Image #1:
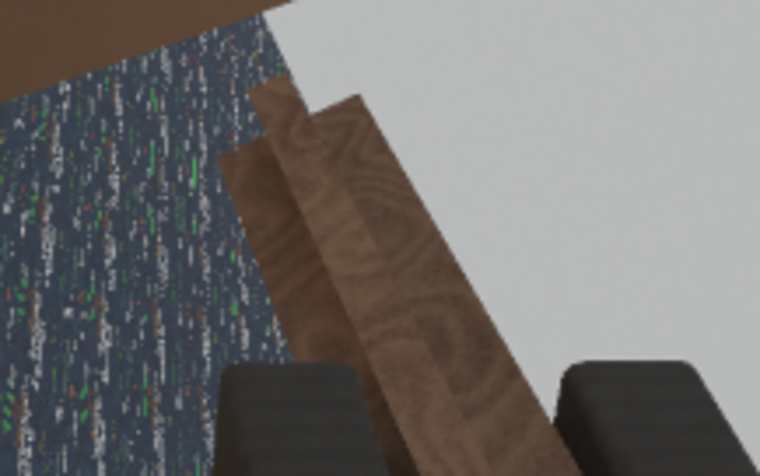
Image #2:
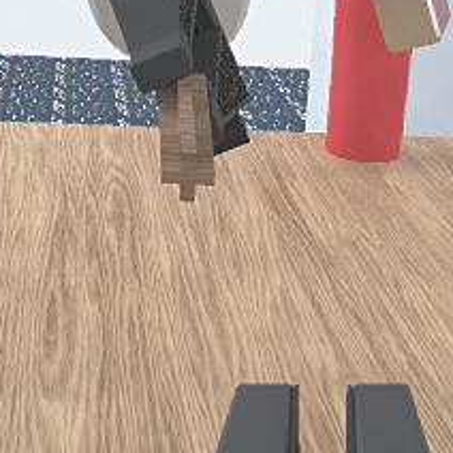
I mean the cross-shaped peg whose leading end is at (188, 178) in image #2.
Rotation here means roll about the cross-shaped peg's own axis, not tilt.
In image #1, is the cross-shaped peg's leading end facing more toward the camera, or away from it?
Away
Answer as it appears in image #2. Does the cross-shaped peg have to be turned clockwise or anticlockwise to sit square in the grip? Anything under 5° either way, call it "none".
Anticlockwise
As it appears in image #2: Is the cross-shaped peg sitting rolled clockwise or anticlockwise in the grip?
Clockwise
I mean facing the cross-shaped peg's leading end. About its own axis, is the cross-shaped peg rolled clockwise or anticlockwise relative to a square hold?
Clockwise
